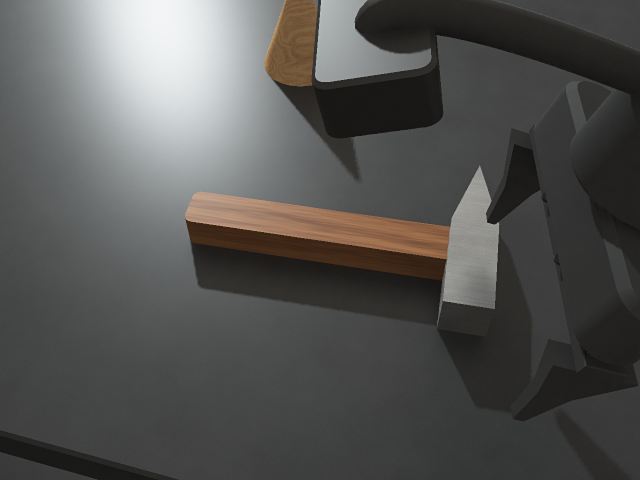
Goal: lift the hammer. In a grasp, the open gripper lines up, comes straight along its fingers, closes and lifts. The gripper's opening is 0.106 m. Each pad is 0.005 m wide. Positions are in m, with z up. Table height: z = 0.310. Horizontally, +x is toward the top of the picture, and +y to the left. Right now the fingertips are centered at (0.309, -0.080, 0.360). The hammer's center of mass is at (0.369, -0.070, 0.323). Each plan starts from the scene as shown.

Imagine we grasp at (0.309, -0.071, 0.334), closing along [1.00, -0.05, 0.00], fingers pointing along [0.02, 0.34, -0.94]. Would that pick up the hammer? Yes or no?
No

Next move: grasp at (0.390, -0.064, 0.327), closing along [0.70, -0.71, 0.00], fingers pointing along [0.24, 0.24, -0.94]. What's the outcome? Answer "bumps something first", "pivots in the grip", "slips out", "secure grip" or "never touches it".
slips out

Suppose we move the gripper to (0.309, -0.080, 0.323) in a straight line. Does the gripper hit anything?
Yes
